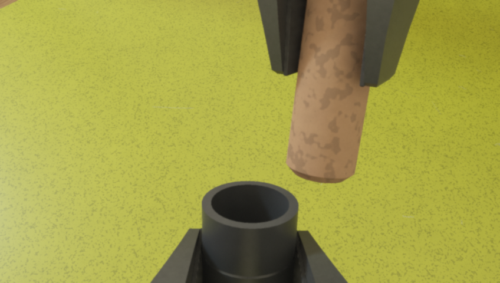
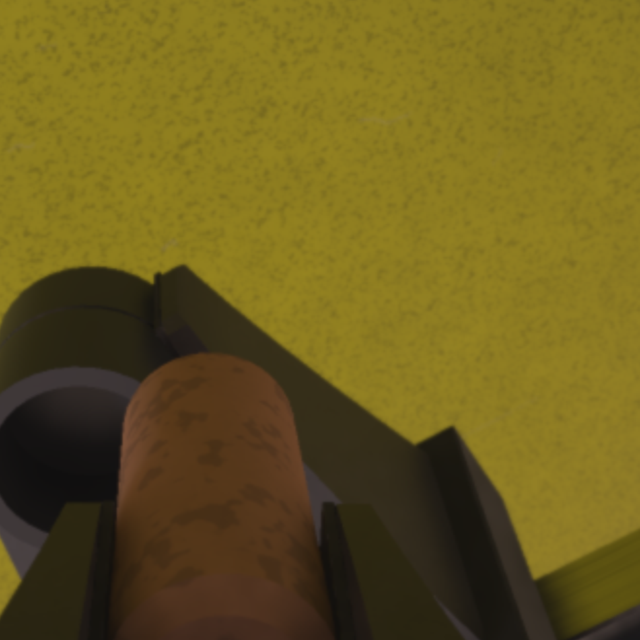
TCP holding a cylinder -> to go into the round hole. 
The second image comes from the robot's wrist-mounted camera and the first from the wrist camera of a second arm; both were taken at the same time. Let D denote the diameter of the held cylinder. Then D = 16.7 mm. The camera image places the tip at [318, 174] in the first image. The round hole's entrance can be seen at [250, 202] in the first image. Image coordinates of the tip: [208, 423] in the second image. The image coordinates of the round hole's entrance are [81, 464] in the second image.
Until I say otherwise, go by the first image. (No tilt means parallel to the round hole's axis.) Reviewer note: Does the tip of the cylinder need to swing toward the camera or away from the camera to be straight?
The tip needs to swing 6.4° away from the camera.
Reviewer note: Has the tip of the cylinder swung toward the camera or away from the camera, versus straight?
The tip has swung 6.4° toward the camera.
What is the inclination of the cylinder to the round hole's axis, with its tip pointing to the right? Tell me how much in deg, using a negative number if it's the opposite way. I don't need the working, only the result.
-3.5
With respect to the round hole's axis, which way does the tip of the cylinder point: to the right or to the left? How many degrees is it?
Left, 3.5°
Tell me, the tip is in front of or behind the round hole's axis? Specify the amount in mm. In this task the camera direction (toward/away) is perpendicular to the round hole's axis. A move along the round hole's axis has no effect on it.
Behind, 3.2 mm
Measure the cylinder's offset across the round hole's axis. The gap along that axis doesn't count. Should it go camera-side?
Yes.
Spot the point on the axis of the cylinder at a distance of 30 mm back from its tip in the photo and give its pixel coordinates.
[338, 49]
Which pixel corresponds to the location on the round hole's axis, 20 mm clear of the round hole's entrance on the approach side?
[252, 125]
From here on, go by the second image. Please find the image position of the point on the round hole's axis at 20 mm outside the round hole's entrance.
[66, 589]
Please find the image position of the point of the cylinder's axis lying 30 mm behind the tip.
[218, 593]
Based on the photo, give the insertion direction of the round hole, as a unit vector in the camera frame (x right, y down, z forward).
[-0.02, -0.39, 0.92]
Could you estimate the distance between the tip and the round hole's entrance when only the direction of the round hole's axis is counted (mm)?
7.5 mm
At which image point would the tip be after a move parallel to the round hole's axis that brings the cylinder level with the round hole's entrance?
[207, 383]
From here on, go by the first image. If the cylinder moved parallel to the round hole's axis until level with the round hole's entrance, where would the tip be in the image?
[316, 201]
